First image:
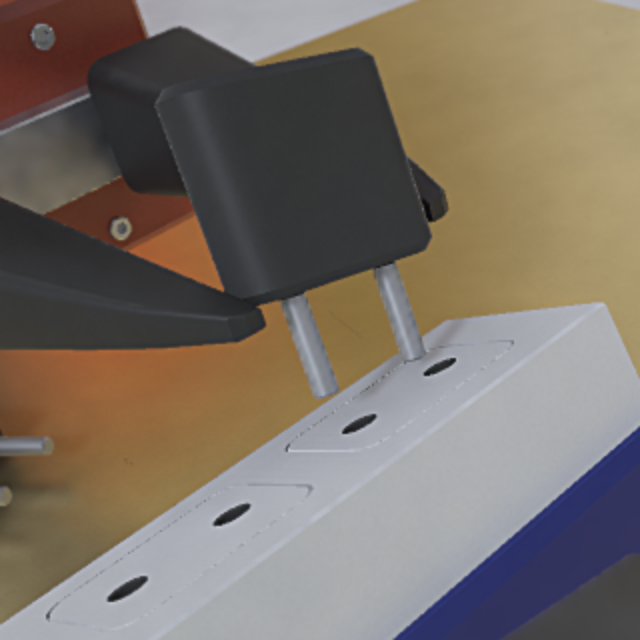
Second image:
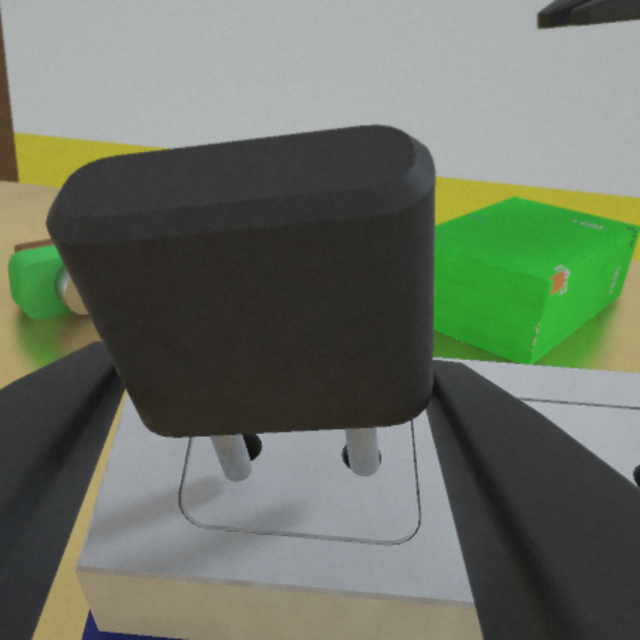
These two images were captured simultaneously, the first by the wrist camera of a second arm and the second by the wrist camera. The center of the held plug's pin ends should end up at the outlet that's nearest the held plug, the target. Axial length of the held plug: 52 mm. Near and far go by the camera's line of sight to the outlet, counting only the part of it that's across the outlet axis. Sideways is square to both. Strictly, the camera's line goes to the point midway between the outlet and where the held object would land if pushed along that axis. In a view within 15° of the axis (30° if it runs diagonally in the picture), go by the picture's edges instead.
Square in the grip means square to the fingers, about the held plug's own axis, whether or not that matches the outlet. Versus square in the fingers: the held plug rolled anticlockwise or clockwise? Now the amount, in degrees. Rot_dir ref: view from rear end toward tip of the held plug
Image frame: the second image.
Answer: 0°

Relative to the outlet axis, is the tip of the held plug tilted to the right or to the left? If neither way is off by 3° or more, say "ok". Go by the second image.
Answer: Right

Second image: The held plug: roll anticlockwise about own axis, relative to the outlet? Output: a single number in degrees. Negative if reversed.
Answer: 2

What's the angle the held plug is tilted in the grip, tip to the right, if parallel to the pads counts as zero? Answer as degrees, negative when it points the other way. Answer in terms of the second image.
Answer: 11

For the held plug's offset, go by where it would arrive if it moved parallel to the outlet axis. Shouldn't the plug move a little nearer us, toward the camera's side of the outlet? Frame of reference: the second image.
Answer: No

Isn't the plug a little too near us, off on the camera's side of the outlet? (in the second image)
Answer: Yes

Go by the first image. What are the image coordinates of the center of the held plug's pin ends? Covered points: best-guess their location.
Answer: (372,376)

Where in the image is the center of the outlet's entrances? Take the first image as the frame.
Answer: (400,394)

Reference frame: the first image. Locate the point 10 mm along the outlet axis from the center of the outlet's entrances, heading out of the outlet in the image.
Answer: (372,343)

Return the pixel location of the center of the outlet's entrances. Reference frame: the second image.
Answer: (301,451)

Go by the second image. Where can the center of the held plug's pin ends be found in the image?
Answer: (300,468)

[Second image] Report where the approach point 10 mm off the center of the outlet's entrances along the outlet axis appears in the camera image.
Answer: (306,413)

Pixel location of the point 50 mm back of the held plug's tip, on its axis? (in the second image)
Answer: (234,190)

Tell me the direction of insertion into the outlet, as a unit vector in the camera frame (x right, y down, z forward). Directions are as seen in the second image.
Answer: [-0.03, 0.71, 0.70]

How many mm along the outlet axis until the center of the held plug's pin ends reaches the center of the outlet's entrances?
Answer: 3.7 mm

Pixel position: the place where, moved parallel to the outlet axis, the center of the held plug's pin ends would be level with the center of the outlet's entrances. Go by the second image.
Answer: (299,481)

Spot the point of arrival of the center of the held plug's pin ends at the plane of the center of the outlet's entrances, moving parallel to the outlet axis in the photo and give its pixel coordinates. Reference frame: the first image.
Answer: (382,395)
